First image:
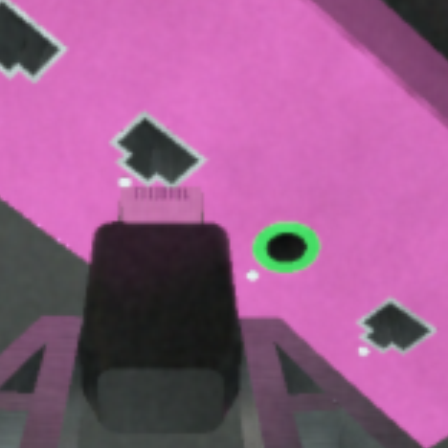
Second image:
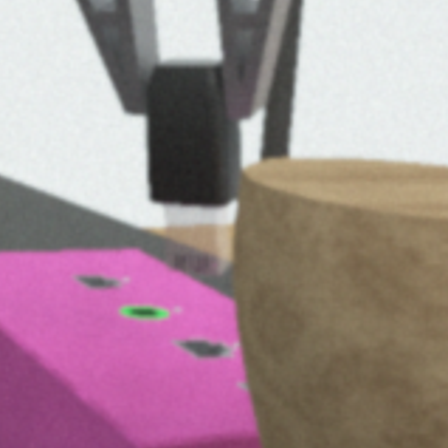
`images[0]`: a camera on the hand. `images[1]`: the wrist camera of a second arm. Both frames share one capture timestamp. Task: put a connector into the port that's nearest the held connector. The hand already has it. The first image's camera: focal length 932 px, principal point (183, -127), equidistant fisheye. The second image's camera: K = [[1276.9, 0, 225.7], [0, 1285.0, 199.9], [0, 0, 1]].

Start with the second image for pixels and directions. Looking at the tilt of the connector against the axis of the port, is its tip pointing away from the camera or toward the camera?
away
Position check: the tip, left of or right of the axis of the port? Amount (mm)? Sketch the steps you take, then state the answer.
Tip at (198, 269), port at (202, 348)
Gap along the axis ≈ 17.0 mm
Pushed straight in, it lands at (191, 349)
Its miss has a component of 10.7 px left
Scale that way ≈ 4.75 px/mm
Offset = 10.7 / 4.75 = 2.3 mm
=> 2.3 mm left
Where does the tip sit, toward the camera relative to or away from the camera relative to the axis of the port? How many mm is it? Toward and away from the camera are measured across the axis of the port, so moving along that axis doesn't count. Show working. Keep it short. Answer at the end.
The second image: tip at (198, 269), port at (202, 348)
The first image: tip at (161, 205), port at (158, 151)
Let g be the gap along the axis, d the offset away from the second image's camera, and s the offset to the right in the second image
s ≈ -2.3 mm
In the second image it looks 16.1 mm out along the axis: 0.96 g + 0.28 d = 16.1
In the first image it looks 7.9 mm out along the axis: 0.55 g + 0.74 d + 0.38 s = 7.9
Solving: g = 17.0 mm, d = -0.8 mm
=> 0.8 mm toward
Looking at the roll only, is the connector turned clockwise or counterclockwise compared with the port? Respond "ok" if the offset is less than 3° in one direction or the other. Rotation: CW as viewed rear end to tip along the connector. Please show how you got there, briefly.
Across its tip, its midline runs from (172, 267) to (224, 272)
Matched to the port, that would run from (185, 263) to (210, 276)
So it's rolled about 42° counterclockwise
=> counterclockwise
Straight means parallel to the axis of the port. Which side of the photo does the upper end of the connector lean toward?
The left.
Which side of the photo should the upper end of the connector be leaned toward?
The right.
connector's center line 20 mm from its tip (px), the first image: (160, 282)
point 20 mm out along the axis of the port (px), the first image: (147, 225)
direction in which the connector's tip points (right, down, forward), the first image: [-0.02, -0.17, 0.98]
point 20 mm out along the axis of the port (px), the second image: (210, 255)
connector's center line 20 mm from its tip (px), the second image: (195, 175)
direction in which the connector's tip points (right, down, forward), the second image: [0.03, 0.97, 0.24]
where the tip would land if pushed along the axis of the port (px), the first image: (169, 143)
